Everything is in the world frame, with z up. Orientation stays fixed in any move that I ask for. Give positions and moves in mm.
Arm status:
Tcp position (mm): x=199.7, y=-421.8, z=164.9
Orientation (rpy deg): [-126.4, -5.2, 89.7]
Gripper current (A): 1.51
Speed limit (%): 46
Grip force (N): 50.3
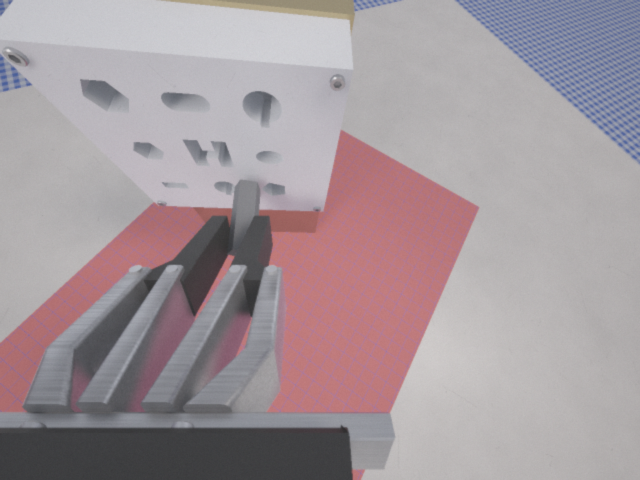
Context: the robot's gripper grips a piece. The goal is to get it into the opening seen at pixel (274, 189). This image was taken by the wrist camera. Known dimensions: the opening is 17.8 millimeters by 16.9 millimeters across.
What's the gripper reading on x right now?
199.7
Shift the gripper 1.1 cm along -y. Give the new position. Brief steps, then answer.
Now at x=199.7, y=-421.8, z=164.9
Move by x=0.0, y=-11.0, z=0.0
x: 199.7 + 0.0 = 199.7
y: -421.8 - 11.0 = -432.8
z: 164.9 + 0.0 = 164.9
Final answer: x=199.7, y=-432.8, z=164.9
